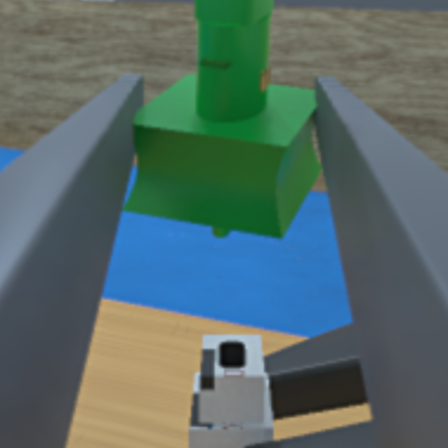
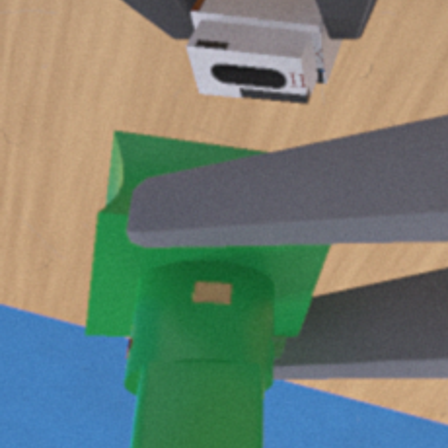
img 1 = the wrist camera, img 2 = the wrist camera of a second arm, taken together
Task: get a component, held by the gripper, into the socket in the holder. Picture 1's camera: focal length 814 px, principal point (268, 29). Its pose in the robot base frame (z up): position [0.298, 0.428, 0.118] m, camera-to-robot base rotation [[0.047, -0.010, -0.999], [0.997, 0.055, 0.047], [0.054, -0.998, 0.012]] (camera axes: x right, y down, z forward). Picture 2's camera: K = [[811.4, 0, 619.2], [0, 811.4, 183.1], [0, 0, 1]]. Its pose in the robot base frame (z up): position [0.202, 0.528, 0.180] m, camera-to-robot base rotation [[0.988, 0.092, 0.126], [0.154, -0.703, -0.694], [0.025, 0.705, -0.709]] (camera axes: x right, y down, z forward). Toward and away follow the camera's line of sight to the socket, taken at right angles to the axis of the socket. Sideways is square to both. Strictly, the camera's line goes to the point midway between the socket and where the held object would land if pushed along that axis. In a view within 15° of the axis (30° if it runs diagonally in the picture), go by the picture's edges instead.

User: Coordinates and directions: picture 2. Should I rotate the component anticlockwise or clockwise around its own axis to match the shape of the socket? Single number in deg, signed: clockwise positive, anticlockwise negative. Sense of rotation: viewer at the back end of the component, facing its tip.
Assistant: -18
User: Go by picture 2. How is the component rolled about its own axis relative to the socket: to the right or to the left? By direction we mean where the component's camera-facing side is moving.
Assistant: right
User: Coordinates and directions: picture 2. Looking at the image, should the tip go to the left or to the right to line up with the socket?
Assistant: left
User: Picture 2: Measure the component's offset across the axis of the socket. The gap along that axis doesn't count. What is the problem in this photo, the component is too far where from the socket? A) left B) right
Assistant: B
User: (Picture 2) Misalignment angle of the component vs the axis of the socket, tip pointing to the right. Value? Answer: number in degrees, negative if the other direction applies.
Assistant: -13
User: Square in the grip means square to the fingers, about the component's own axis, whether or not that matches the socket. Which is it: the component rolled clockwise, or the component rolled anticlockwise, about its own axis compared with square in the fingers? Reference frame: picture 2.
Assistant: clockwise
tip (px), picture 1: (227, 223)
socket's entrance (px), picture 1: (232, 354)
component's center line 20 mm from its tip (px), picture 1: (231, 116)
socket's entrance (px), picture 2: (249, 76)
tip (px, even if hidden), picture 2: (217, 176)
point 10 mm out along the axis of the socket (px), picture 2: (231, 113)
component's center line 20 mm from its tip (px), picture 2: (209, 275)
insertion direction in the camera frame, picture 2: [-0.02, -0.73, 0.68]
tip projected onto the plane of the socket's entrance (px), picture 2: (259, 82)
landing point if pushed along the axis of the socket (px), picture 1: (225, 357)
